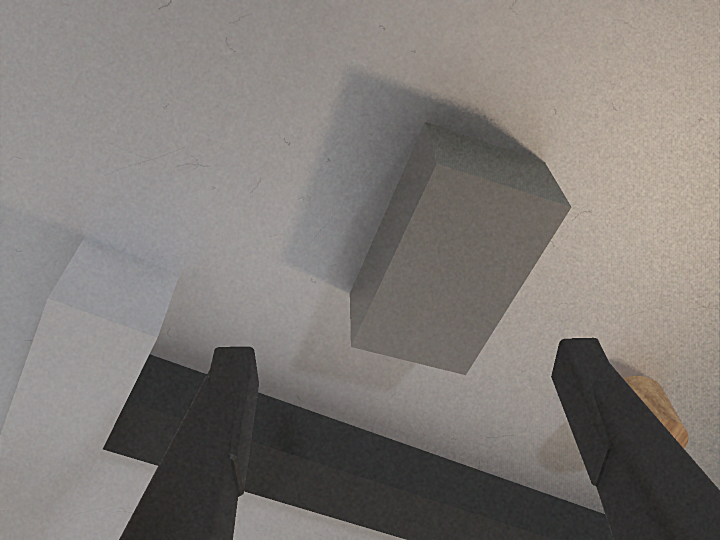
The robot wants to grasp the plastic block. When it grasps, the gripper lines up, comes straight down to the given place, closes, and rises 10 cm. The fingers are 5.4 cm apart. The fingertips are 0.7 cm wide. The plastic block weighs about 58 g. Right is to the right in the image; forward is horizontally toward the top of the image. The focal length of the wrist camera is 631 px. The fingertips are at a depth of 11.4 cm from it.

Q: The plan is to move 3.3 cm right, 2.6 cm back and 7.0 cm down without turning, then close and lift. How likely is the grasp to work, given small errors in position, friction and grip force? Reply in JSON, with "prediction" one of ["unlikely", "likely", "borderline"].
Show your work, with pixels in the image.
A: Open fingertips: (401, 260) and (583, 256)
Their height above the table: 1.5 cm
Way in: a finger hits the plastic block at (383, 296).
Answer: {"prediction": "unlikely"}
